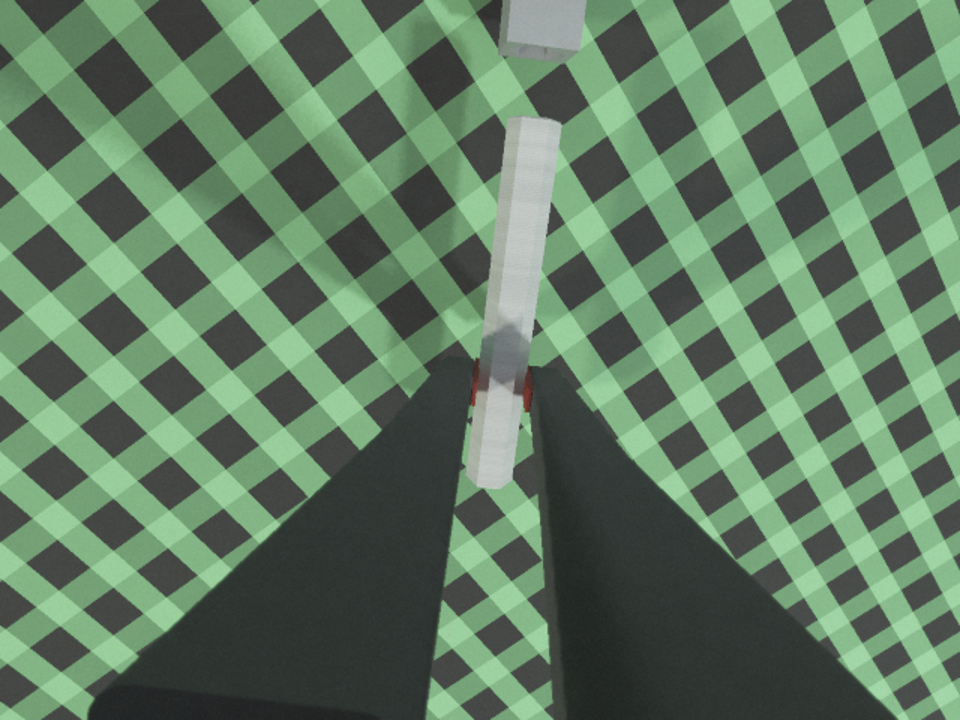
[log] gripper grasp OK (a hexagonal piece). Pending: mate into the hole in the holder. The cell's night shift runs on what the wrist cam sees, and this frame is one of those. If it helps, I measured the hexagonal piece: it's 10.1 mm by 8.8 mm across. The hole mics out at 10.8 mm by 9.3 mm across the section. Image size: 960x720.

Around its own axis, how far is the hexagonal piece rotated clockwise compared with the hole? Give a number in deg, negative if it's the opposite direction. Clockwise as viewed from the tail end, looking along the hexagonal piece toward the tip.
-8

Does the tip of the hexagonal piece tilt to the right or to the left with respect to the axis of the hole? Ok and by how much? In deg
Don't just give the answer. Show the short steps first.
Tip at [535, 119]
50 mm back along its center line: [501, 375]
If it were straight, that would be at [505, 375]
The difference has a component of 3.7 px to the left
At about 4.79 px/mm, that's 3.7 / 4.79 = 0.8 mm
Its tail end leans asin(0.8 / 50) = 1° that way, so its tip points to the right
Answer: right, 1°

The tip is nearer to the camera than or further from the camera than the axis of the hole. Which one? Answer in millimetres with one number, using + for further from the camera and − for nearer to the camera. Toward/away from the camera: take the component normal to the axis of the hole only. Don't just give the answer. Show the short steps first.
Tip at [535, 119], hole at [537, 53]
Gap along the axis ≈ 12.0 mm
Pushed straight in, it lands at [543, 48]
Its miss has a component of 5.6 px nearer to the camera
Scale that way ≈ 1.3 px/mm
Offset = 5.6 / 1.3 = 4.3 mm
Answer: -4.3

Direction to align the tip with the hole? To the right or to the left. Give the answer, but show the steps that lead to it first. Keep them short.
Tip at [535, 119], hole at [537, 53]
Gap along the axis ≈ 12.0 mm
Pushed straight in, it lands at [543, 48]
Its miss has a component of 5.6 px to the right
Scale that way ≈ 5.47 px/mm
Offset = 5.6 / 5.47 = 1.0 mm
Answer: left

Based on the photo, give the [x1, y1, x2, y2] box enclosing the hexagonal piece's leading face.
[509, 115, 560, 123]

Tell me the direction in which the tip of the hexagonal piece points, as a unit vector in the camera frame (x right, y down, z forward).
[0.11, -0.95, -0.27]
